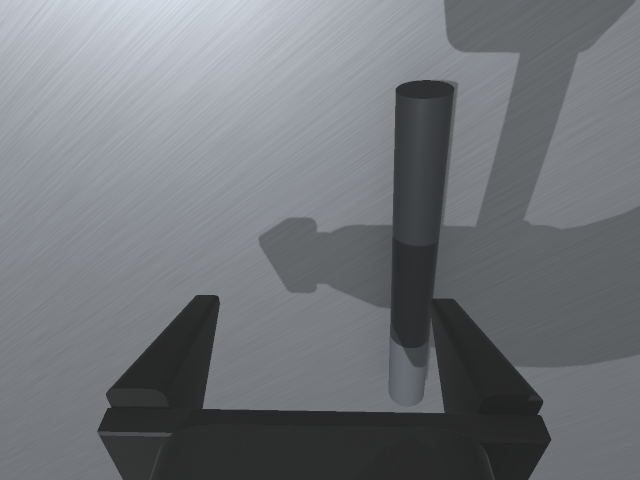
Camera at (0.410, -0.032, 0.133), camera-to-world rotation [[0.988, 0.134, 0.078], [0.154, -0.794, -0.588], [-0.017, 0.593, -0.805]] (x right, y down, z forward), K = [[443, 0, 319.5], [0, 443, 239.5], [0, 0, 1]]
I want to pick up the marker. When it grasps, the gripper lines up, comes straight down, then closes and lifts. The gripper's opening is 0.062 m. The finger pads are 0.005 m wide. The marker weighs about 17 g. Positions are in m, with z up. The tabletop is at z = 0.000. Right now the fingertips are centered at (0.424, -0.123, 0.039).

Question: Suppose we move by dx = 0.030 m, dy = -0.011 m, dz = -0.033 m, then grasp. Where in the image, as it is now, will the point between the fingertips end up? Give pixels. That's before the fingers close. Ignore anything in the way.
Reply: (400, 270)

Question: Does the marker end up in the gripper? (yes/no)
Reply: yes
